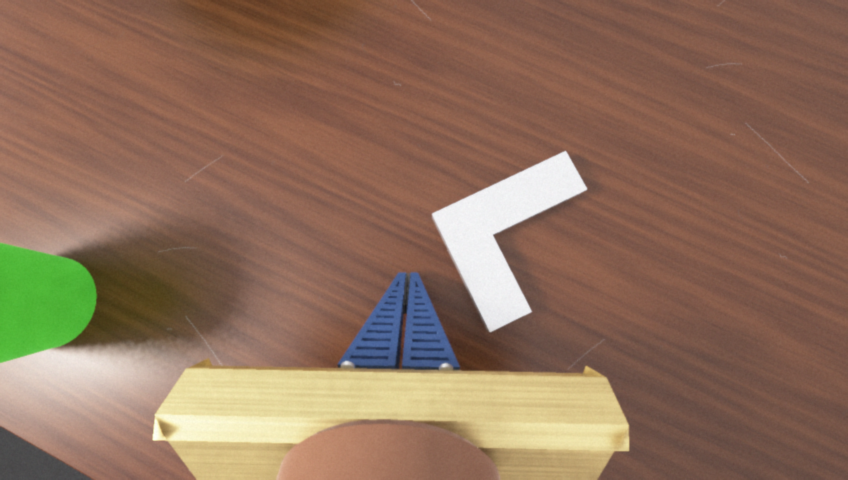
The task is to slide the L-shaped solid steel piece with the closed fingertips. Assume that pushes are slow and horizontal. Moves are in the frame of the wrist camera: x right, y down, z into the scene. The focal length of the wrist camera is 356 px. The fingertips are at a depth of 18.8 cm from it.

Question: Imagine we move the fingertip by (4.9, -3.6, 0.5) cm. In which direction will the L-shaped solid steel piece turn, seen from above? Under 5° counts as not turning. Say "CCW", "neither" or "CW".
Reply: CW
